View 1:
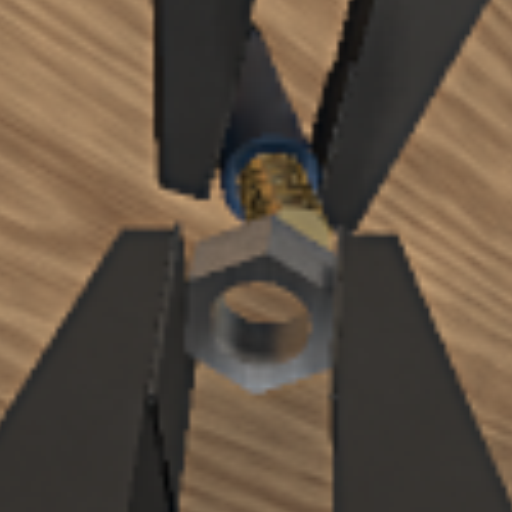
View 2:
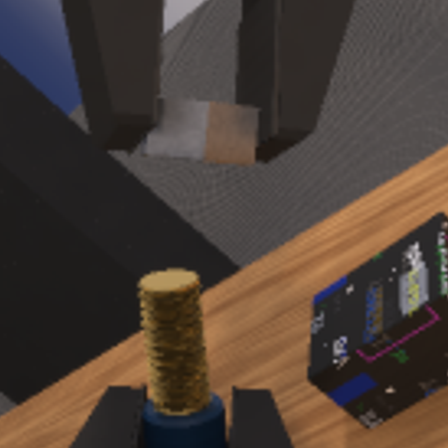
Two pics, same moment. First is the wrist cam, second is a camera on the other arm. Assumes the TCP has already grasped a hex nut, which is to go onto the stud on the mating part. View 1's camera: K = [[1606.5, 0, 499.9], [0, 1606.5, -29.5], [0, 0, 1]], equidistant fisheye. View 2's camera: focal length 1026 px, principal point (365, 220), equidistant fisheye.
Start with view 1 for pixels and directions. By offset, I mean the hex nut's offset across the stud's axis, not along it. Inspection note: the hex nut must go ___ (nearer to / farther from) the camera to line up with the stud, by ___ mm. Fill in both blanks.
Farther from, 3.5 mm

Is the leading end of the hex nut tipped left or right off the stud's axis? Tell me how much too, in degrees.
Right, 13 degrees

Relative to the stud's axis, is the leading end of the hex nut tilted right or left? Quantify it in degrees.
Right, 13 degrees
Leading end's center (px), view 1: (266, 283)
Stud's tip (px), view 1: (293, 243)
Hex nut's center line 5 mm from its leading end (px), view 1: (262, 313)
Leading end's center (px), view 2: (196, 160)
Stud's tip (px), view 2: (168, 279)
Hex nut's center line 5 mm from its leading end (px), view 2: (200, 118)
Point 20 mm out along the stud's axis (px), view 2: (154, 120)
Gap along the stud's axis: 15.0 mm
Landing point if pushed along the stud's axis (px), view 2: (206, 279)
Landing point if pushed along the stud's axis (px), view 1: (248, 223)

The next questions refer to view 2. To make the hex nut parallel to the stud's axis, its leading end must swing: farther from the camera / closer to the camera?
Farther

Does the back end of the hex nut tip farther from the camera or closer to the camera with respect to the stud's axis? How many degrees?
Farther, 11 degrees
